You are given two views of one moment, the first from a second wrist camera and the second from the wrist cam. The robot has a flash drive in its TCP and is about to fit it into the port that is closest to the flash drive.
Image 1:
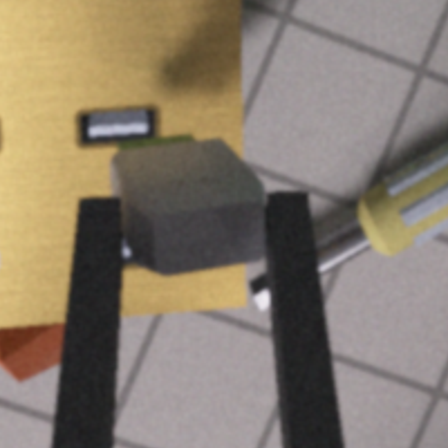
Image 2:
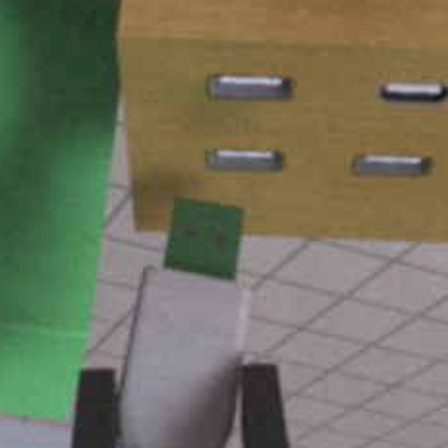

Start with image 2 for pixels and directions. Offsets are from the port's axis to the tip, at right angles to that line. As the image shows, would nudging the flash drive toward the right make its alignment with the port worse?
No

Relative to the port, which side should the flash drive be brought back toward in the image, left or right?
Right

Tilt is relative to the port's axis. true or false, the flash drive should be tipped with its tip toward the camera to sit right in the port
false

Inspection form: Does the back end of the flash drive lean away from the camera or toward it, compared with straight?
The back end leans 14.1° away from the camera.

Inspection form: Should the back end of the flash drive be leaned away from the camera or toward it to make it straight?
The back end should be leaned 14.1° toward the camera.

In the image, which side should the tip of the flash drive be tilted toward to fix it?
Left
